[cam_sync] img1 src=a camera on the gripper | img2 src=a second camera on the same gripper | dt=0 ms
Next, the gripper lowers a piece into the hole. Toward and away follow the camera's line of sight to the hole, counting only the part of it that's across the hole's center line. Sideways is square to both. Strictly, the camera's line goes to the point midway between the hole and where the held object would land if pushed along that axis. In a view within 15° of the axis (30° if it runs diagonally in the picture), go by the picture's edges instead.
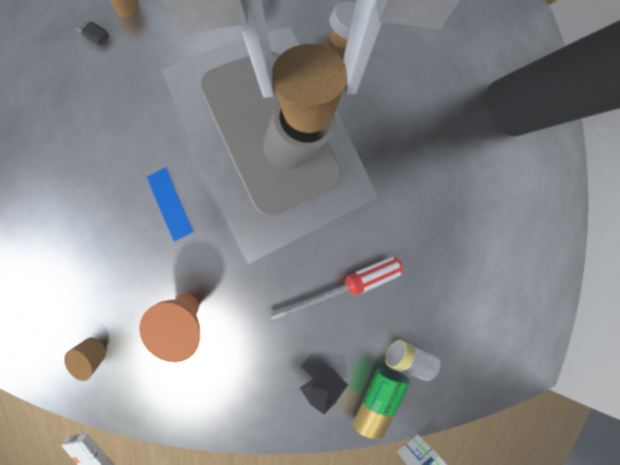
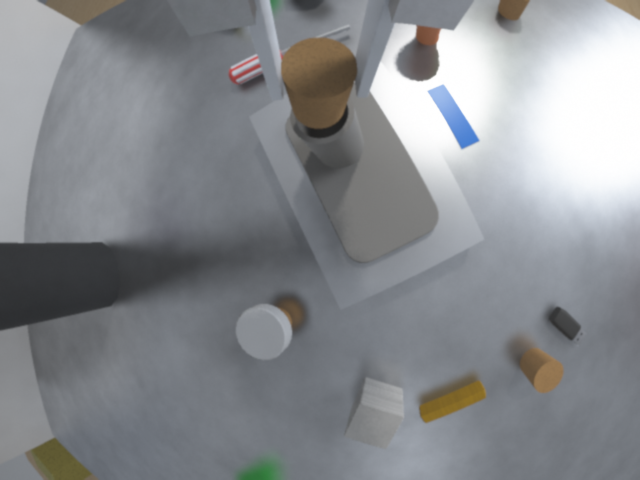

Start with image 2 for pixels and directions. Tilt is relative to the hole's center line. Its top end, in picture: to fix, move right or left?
left
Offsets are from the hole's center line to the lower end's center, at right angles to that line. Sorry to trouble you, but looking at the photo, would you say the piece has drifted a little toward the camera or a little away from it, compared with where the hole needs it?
toward
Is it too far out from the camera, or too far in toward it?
Too far in toward the camera, 0.8 mm.
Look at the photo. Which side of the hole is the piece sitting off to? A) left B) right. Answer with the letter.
B
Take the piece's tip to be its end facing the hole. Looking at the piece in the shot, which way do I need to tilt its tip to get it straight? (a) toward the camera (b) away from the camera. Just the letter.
a
